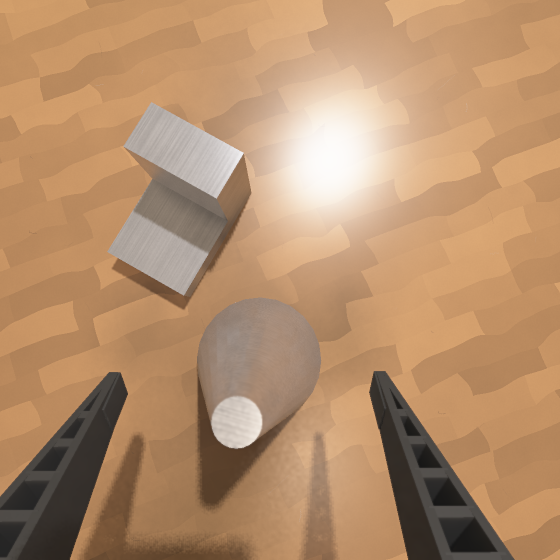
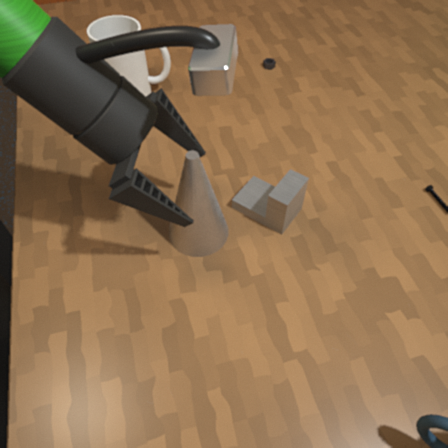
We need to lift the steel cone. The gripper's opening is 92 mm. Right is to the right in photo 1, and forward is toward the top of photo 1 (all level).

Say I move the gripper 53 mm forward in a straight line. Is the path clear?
Yes.
